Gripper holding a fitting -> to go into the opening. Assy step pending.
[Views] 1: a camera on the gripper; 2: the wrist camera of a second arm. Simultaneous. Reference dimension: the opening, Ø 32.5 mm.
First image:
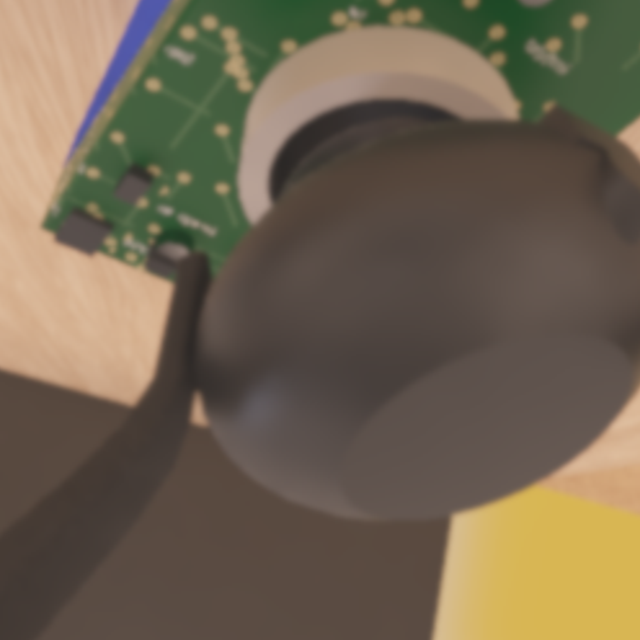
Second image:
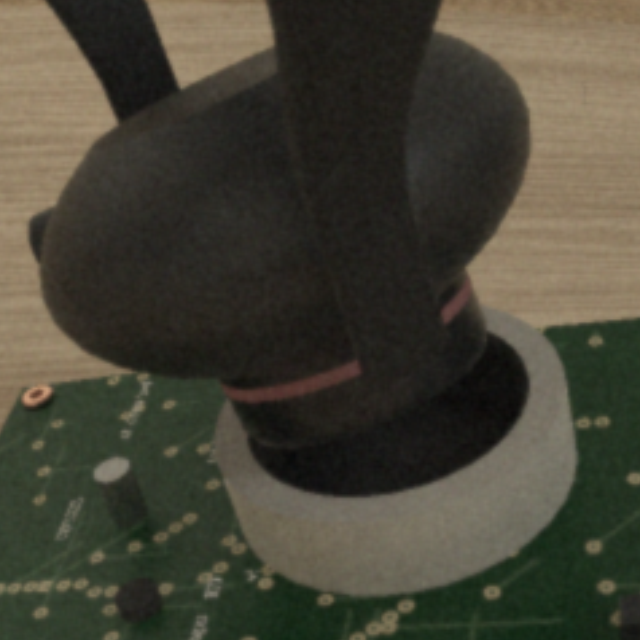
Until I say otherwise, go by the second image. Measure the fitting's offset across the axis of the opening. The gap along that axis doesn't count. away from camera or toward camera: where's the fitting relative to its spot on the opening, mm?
toward camera, 1.6 mm
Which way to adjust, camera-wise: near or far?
Far.
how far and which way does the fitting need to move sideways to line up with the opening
1.5 mm right
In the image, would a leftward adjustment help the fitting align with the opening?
No
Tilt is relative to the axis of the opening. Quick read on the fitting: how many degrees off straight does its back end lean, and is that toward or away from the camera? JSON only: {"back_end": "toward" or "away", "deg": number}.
{"back_end": "away", "deg": 14}
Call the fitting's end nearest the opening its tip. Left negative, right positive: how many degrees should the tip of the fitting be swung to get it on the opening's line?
-8°
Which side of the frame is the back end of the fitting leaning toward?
Left
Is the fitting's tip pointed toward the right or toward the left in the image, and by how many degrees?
Toward the right, 8°
